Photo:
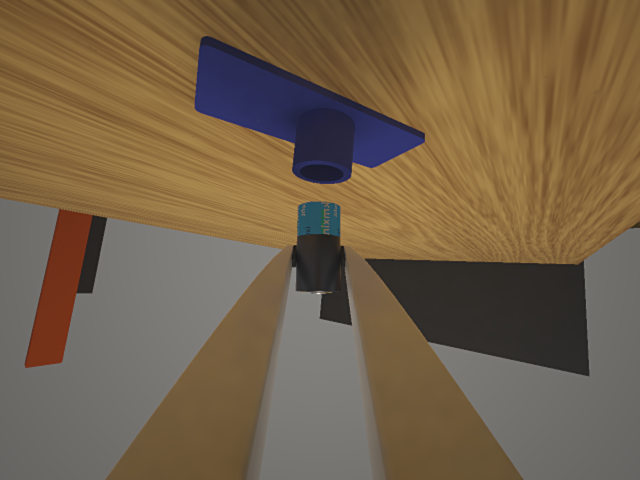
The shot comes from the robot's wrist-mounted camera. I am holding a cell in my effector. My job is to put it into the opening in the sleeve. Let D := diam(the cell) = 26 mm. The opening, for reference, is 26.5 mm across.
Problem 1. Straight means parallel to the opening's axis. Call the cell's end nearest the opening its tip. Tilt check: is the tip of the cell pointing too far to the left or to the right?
left

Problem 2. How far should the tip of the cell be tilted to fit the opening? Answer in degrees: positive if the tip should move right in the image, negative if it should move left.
+4°

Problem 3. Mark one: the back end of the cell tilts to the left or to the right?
right

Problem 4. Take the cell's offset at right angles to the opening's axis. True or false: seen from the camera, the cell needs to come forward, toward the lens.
True

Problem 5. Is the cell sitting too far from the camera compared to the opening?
Yes
